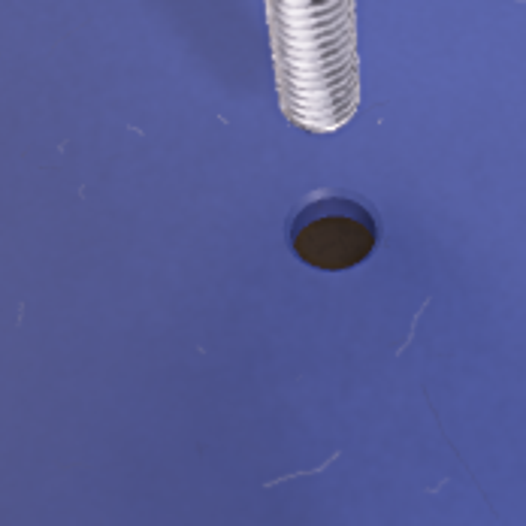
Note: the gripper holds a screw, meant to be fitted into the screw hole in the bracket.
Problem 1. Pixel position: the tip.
(319, 98)
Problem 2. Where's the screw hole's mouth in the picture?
(333, 229)
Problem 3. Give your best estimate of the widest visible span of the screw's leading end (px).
80
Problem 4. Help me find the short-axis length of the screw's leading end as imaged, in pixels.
71
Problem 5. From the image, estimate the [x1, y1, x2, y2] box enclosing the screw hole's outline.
[290, 193, 376, 265]
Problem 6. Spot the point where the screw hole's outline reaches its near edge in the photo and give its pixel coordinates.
(335, 265)
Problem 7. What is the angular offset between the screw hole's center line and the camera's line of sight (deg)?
34
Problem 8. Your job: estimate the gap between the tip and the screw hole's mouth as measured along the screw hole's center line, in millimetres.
8.4
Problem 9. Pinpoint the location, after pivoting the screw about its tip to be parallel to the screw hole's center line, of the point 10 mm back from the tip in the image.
(313, 4)
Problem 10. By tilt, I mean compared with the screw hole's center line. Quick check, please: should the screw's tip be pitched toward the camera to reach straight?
Yes
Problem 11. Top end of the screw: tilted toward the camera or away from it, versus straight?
Toward
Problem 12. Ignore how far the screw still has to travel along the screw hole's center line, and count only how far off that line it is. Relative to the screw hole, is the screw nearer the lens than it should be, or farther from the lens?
Farther
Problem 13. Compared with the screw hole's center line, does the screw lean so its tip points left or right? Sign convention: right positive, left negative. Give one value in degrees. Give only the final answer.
1
